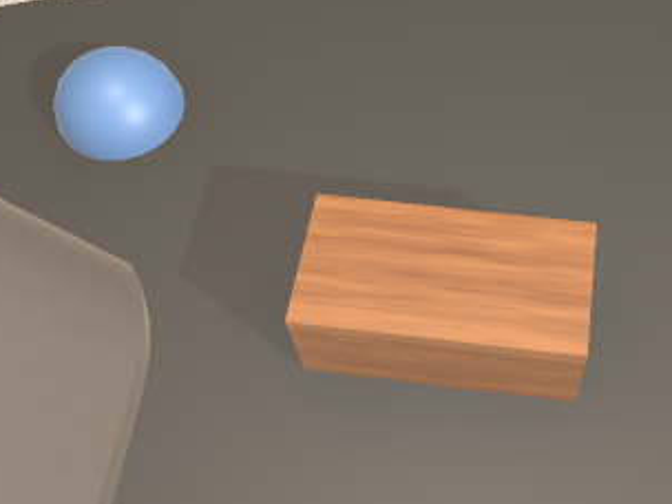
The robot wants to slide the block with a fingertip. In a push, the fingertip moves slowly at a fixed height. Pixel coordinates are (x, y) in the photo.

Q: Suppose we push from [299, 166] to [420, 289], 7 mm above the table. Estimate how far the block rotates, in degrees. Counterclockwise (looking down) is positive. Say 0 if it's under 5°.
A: 20
